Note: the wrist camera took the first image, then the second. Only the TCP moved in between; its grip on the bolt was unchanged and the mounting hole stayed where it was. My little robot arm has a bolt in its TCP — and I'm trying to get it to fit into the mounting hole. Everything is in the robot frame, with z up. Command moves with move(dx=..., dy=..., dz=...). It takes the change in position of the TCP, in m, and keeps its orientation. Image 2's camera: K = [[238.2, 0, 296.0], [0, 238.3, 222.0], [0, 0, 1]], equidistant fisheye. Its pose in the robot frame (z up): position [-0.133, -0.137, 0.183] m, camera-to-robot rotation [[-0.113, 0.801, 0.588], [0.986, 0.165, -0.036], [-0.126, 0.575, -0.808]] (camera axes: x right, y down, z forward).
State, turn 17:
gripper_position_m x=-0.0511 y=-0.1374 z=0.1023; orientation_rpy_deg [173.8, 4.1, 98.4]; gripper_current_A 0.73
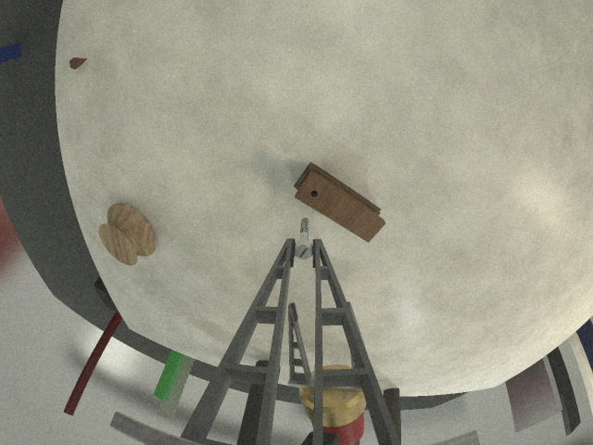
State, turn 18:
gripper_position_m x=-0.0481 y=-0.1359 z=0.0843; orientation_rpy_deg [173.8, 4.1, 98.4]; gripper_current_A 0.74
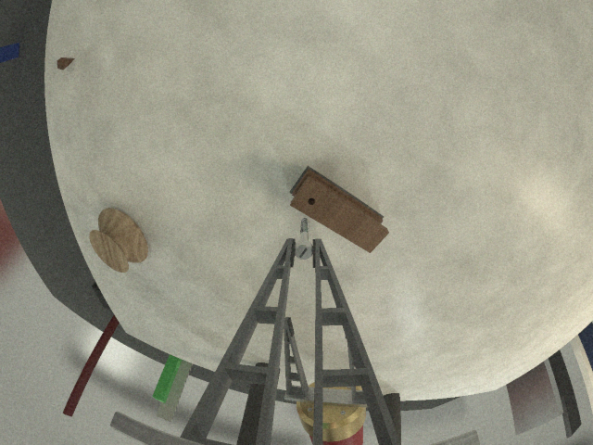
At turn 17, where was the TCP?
x=-0.0511 y=-0.1374 z=0.1023
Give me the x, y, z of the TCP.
x=-0.0481 y=-0.1359 z=0.0843
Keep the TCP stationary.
move(dx=0.0000, dy=0.0000, dz=0.0000)
